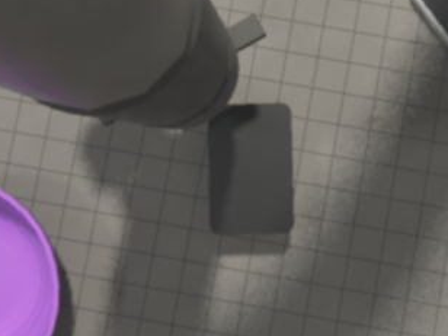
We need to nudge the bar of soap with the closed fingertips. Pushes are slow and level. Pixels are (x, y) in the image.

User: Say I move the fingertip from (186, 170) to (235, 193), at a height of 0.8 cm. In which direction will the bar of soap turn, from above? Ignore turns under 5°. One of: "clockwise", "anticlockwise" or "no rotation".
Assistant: anticlockwise

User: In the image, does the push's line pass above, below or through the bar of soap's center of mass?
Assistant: Below it

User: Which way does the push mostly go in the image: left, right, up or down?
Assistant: right
